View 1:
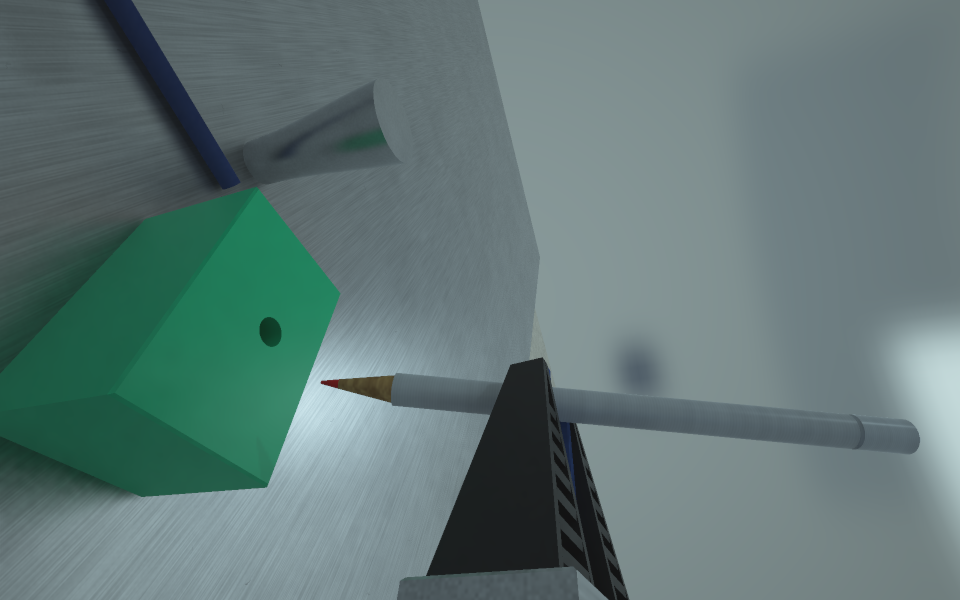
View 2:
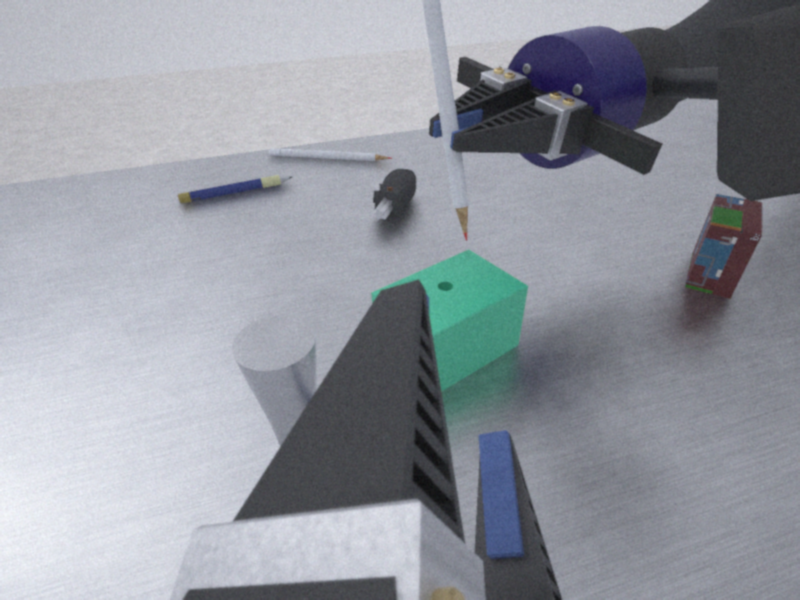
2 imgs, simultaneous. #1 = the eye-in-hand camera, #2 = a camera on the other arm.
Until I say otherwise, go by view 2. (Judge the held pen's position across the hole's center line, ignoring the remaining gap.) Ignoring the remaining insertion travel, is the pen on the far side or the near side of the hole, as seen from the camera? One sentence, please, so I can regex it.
It is on the far side.

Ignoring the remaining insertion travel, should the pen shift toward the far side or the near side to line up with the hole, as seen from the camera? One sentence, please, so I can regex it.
It should shift toward the near side.

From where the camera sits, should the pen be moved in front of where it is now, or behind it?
in front

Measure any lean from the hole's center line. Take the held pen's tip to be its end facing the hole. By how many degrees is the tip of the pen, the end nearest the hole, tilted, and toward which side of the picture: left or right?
11.3° to the right

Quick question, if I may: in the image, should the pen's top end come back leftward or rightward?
It should come back 11.3° rightward.

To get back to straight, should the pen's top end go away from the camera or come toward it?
Toward

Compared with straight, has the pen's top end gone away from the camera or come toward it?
Away

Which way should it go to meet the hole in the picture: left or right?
Left
